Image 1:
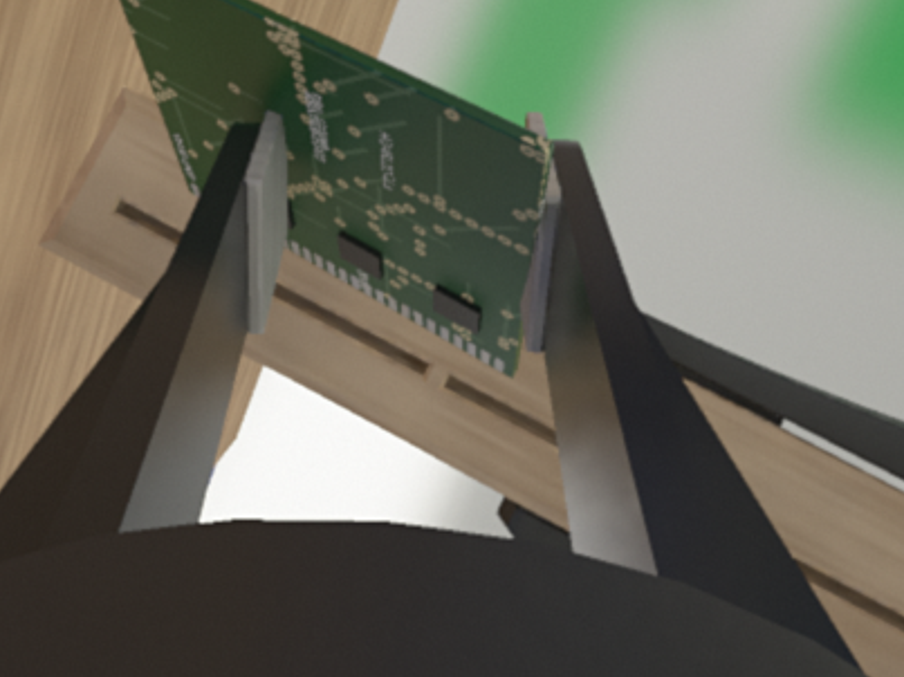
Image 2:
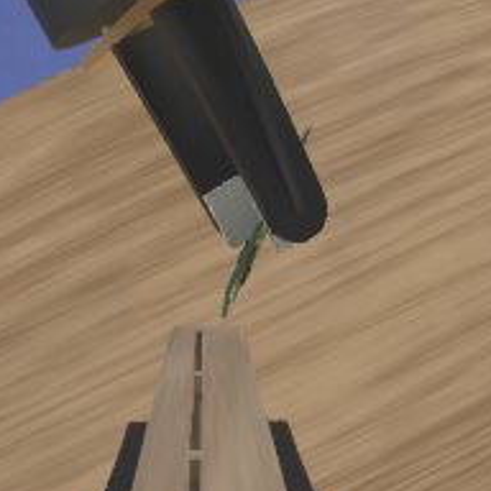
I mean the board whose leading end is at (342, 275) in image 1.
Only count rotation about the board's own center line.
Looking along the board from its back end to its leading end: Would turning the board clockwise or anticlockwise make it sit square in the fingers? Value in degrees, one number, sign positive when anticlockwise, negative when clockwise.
29

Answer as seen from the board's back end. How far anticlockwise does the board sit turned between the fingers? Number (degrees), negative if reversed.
-29

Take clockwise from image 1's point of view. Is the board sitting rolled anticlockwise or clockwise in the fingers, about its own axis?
Clockwise
